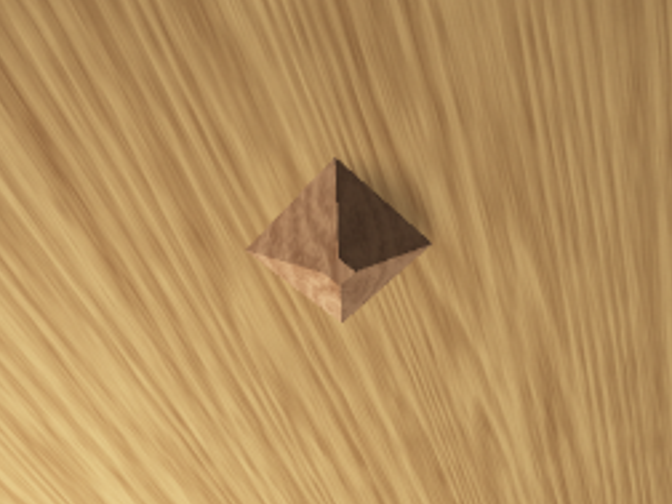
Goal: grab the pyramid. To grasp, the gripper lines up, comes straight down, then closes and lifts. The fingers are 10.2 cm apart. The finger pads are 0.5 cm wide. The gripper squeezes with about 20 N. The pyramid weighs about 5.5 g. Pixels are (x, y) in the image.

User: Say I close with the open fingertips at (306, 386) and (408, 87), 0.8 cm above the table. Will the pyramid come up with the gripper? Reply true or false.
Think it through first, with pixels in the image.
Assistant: Way in: clear.
The fingers overlap it by 0.7 cm from their tips.
They meet a corner or a slope.
That's too steep for friction to hold.
Answer: false
